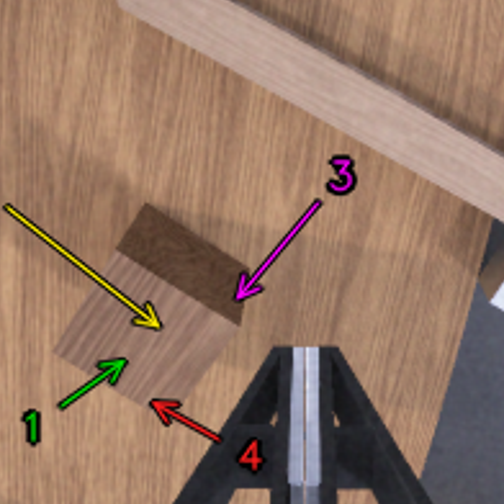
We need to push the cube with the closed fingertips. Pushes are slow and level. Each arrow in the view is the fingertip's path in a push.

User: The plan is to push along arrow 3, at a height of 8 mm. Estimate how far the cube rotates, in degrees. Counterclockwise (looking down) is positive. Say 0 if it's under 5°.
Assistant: -24
